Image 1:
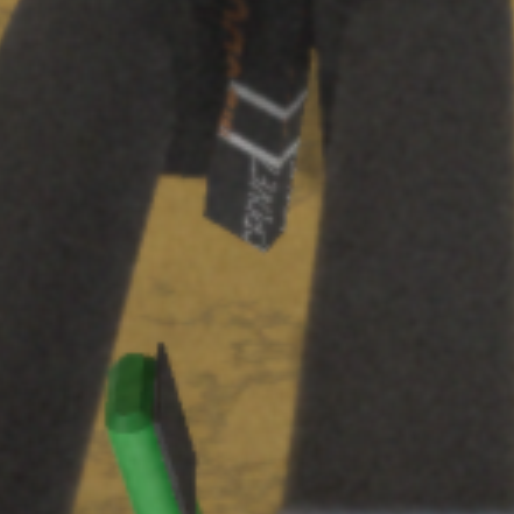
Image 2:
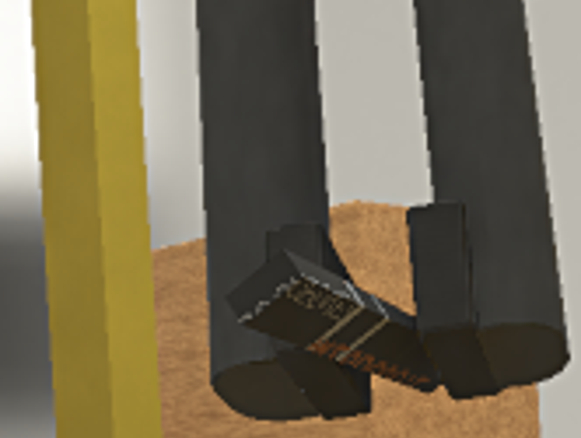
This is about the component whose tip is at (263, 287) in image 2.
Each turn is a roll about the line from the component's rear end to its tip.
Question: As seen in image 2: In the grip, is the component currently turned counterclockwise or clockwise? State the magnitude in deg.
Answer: Counterclockwise, 28 degrees

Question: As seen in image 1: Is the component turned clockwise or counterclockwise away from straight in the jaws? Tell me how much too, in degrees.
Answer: Clockwise, 28 degrees

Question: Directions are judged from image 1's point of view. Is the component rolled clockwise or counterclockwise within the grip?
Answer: Clockwise
